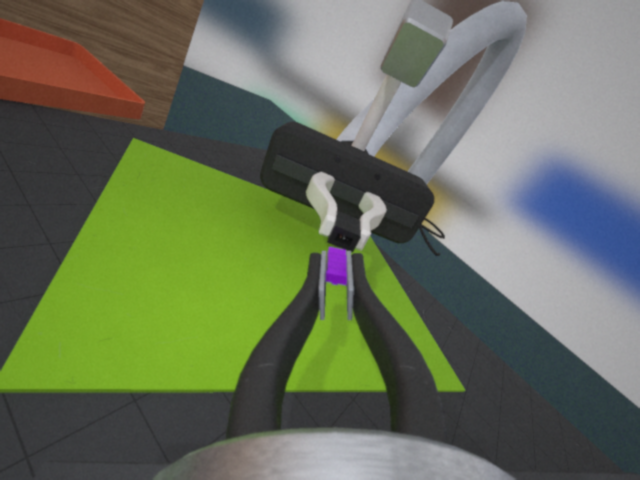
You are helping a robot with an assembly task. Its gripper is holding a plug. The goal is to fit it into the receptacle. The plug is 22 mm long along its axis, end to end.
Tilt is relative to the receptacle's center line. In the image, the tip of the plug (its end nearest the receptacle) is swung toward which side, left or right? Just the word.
left
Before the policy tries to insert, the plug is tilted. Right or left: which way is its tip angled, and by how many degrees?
Left, 3 degrees
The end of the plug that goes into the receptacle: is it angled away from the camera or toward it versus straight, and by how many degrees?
Toward the camera, 4°
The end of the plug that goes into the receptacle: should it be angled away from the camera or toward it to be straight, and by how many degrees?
Away from the camera, 4°
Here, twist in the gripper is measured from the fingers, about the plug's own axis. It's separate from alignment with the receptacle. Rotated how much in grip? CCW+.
-13°
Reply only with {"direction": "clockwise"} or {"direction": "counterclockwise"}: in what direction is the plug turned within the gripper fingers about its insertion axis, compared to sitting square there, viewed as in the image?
{"direction": "clockwise"}
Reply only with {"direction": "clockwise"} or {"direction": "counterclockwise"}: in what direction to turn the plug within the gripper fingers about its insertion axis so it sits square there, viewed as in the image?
{"direction": "counterclockwise"}
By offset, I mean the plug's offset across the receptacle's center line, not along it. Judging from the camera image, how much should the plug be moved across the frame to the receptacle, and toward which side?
3.5 mm toward the right
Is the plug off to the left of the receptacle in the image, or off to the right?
It's off to the left.
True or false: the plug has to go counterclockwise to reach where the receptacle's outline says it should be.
False.
